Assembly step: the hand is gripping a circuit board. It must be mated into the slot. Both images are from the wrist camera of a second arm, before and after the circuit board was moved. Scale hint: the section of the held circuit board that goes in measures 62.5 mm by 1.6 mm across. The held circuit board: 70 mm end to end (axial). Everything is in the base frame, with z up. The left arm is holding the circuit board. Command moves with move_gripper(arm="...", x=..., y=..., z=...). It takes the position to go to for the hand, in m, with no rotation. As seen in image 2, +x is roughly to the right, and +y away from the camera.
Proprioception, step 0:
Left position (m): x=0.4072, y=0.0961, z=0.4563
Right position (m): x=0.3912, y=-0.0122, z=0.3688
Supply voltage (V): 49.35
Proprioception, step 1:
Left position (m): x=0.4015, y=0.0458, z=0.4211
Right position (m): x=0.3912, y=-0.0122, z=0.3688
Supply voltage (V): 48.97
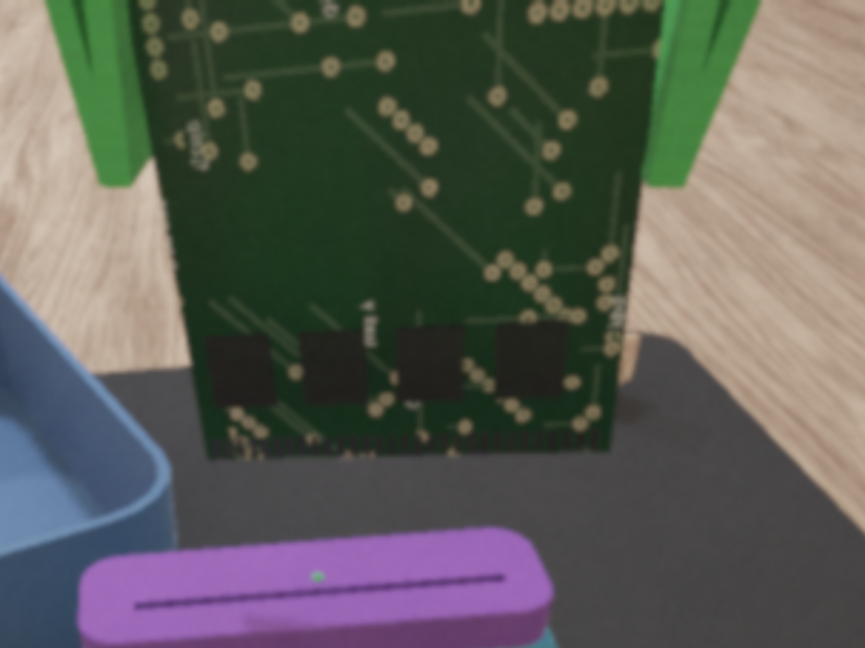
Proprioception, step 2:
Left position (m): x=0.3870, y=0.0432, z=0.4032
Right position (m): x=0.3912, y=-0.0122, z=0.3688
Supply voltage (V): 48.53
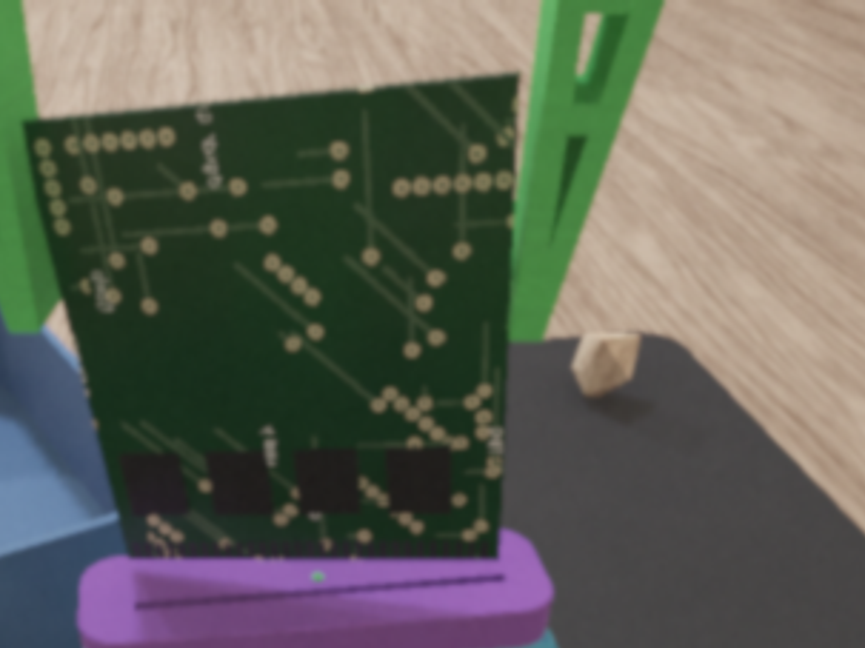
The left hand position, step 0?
x=0.4072, y=0.0961, z=0.4563

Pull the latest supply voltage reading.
48.53 V

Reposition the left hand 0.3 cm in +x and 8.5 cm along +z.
move_gripper(arm="left", x=0.3900, y=0.0432, z=0.4882)
